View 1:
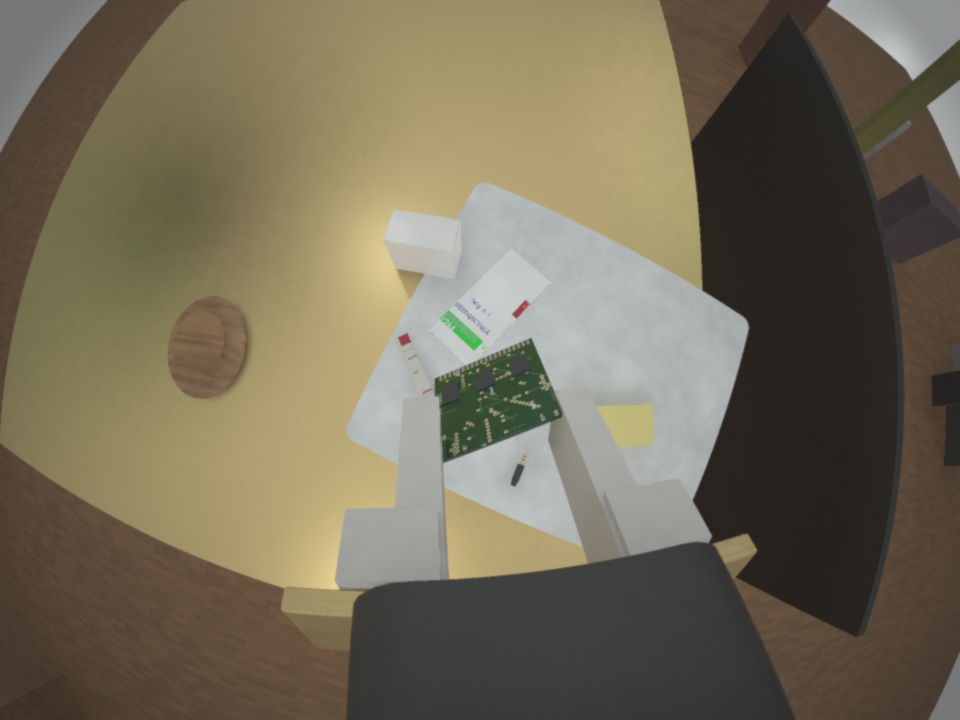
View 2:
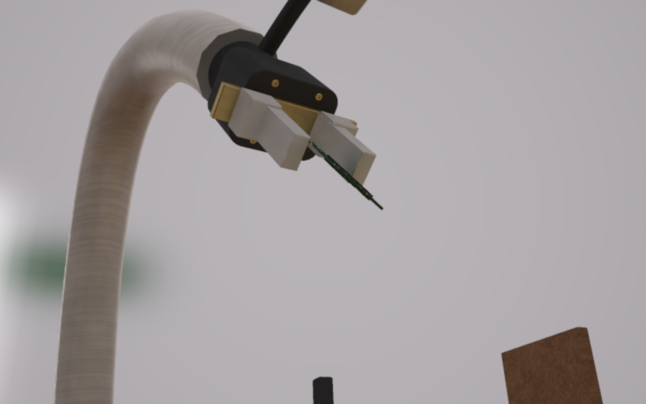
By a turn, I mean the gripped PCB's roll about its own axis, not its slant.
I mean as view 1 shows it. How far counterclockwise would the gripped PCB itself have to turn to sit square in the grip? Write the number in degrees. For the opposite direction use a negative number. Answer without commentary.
-24

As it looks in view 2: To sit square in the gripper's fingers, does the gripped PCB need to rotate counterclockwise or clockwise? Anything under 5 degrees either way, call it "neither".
counterclockwise

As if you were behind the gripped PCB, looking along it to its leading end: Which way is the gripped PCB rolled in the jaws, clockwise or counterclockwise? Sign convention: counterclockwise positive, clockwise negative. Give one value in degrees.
24
